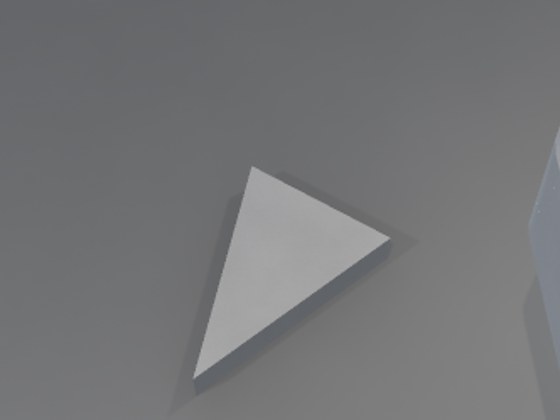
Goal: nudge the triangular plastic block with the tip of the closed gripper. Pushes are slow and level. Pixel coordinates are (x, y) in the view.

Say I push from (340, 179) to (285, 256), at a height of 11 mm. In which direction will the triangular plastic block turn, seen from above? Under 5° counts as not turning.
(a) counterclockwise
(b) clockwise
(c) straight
c

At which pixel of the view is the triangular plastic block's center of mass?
(280, 267)
